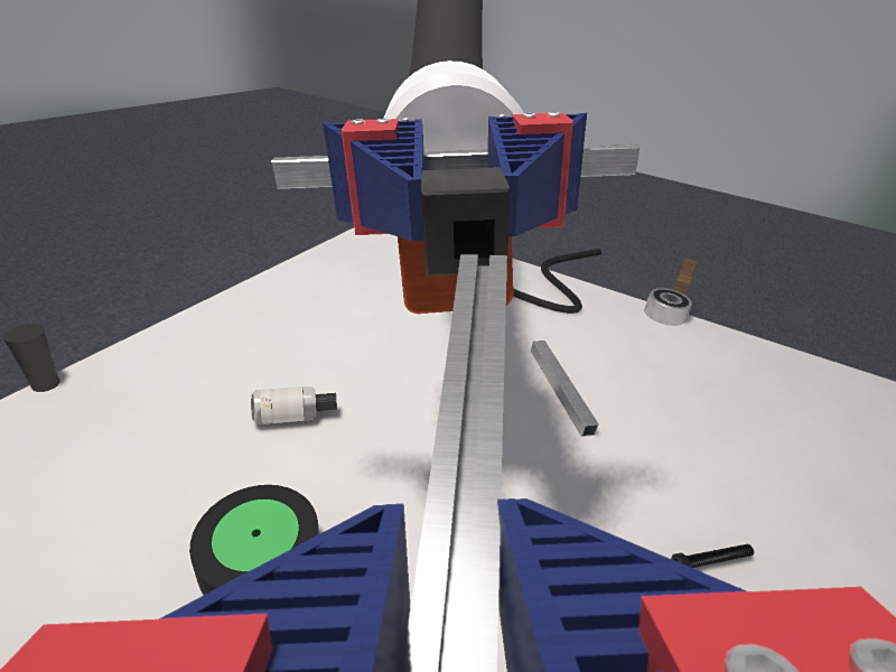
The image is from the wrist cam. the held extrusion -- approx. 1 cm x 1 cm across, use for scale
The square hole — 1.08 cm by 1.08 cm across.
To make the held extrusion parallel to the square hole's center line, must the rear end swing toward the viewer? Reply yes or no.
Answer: yes

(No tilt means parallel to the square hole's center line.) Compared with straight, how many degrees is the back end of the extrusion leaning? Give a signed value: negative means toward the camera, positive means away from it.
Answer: +9°

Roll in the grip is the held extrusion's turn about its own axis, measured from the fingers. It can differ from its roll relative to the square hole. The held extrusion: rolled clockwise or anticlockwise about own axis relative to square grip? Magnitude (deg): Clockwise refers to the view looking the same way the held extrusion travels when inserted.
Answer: anticlockwise, 1°

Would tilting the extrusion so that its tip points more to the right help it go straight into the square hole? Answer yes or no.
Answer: no

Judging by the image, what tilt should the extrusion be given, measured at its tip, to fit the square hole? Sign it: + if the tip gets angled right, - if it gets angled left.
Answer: -9°

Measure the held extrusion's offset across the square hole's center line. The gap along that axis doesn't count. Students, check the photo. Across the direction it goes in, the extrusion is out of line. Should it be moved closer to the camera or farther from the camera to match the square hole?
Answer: Farther

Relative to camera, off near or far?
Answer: Near
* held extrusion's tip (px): (483,274)
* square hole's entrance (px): (474,239)
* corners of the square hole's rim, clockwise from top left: (453,221), (494,219), (494,257), (454,259)
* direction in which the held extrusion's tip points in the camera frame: [0.10, -0.68, 0.73]
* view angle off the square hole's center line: 22°
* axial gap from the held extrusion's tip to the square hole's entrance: 24.9 mm
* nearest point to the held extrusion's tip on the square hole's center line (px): (482,281)
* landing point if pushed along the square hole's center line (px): (475,233)
